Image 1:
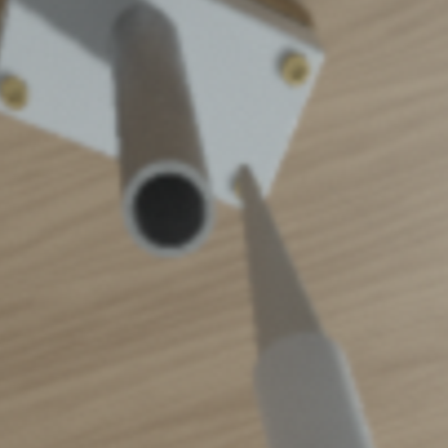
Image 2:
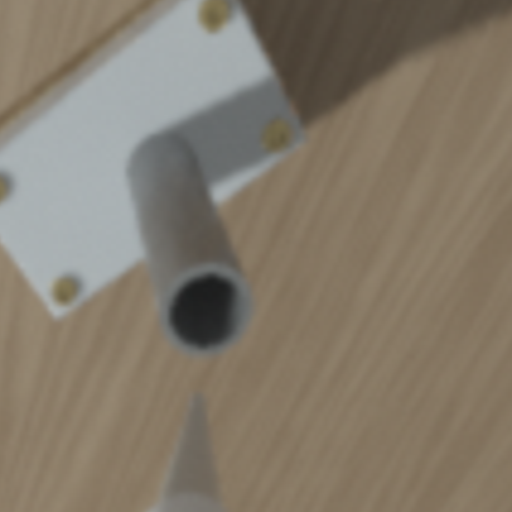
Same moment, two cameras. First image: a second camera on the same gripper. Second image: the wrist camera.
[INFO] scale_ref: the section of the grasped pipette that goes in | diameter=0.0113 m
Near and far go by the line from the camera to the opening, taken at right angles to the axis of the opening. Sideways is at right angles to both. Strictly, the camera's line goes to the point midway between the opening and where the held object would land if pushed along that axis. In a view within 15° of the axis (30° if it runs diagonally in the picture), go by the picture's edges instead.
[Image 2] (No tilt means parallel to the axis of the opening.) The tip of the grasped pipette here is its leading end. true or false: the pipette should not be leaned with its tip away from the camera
true

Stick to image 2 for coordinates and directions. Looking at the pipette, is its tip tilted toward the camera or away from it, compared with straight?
away

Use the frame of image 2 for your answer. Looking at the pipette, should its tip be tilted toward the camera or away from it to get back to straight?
toward

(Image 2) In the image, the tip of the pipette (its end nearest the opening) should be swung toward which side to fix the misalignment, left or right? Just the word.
left

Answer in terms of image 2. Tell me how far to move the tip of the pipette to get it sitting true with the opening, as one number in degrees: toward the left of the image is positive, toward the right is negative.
7°

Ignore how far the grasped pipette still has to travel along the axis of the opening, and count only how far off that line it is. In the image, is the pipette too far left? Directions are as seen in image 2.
Yes

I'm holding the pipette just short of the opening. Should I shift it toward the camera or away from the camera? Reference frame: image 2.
I should shift it toward the camera.
